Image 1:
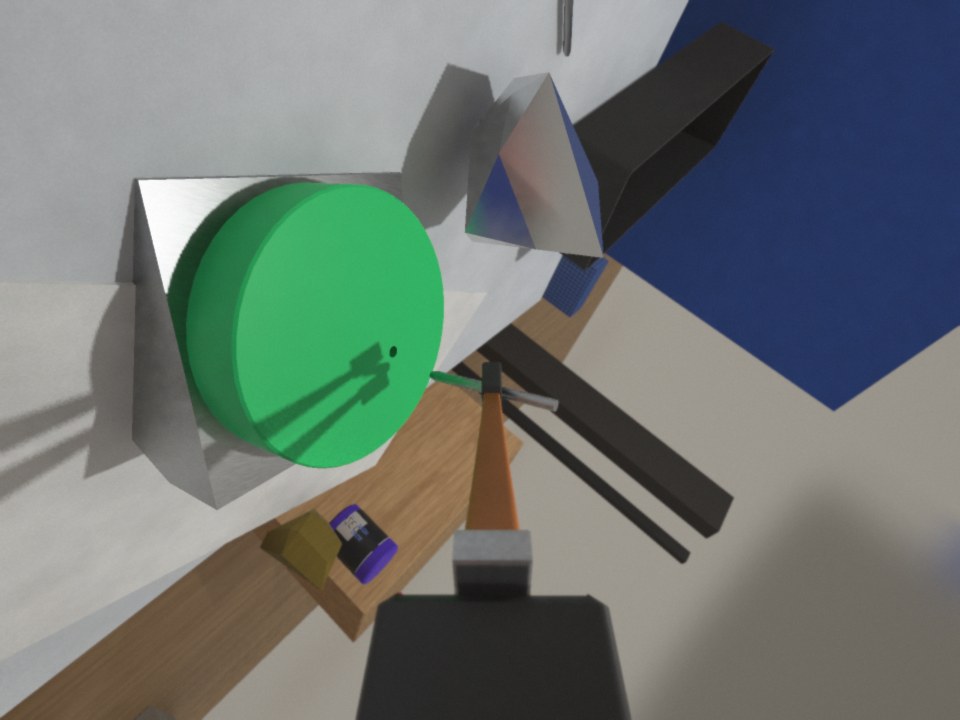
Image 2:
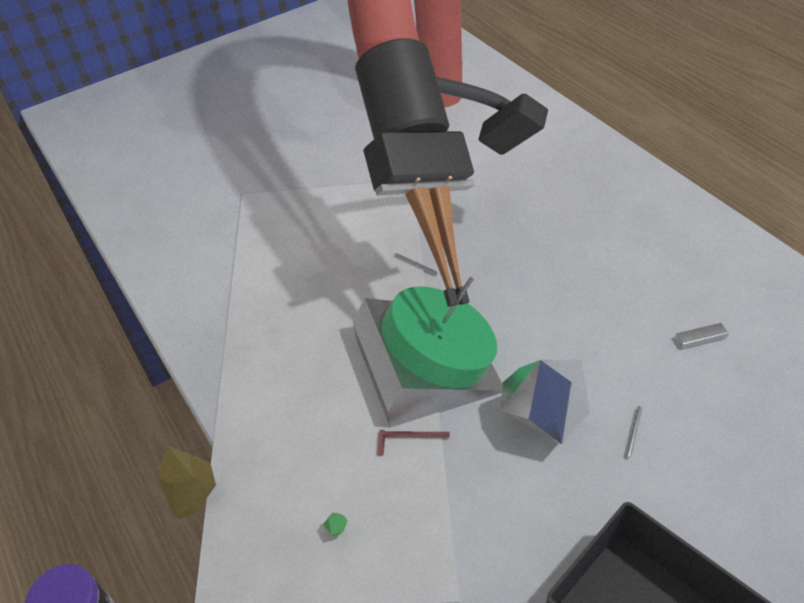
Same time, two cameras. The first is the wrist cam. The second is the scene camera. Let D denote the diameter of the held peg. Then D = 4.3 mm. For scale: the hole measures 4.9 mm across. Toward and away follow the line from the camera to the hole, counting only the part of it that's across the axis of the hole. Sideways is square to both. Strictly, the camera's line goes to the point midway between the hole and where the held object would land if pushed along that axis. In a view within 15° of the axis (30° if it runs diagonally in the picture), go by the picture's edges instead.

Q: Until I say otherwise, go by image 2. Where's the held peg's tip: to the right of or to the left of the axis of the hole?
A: Left
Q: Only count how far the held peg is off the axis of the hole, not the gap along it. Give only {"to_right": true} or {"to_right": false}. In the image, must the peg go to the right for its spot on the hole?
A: {"to_right": true}
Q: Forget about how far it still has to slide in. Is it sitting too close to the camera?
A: Yes
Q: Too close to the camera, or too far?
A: Too close.
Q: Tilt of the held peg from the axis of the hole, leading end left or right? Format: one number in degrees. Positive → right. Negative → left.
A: -1
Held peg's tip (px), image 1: [431, 374]
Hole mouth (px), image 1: [393, 351]
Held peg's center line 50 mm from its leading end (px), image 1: [547, 403]
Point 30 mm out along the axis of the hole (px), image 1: [453, 366]
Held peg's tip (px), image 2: [443, 322]
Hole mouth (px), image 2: [439, 337]
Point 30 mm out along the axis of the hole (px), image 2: [454, 313]
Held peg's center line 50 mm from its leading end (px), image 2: [469, 281]
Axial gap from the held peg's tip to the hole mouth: 18.9 mm
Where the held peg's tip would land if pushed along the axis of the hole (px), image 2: [434, 337]
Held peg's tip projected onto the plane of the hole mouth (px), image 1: [395, 365]
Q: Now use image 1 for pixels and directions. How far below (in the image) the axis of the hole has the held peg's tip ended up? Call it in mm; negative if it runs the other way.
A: 5.1
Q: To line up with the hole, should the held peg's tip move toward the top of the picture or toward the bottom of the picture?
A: Up
